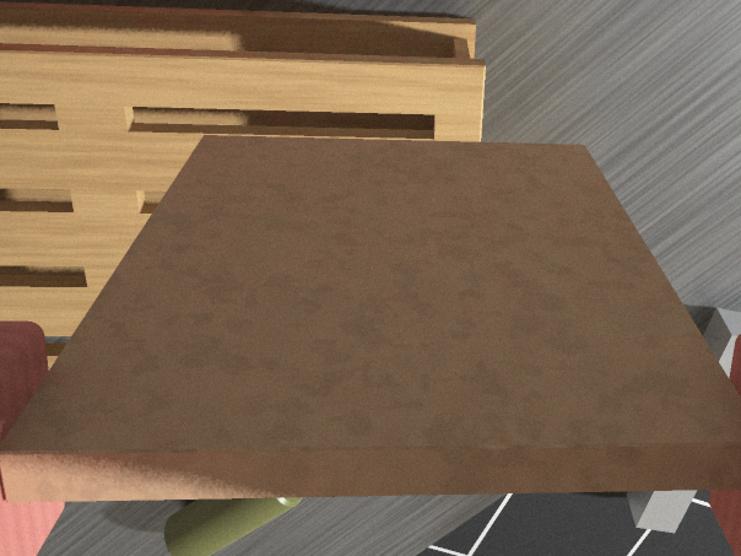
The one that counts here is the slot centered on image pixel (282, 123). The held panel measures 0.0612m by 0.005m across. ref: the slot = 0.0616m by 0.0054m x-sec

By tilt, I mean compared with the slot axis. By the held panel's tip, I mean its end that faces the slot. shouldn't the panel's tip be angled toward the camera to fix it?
yes
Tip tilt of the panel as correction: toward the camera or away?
As correction, the tip should be tilted 5° toward the camera.
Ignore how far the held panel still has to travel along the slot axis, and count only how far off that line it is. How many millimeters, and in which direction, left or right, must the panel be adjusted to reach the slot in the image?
21.2 mm, left
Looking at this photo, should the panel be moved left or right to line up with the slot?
It should be moved left.
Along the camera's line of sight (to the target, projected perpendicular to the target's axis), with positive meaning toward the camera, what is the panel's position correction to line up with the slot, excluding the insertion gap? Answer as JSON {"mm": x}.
{"mm": -14.4}
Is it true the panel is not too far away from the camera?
Yes
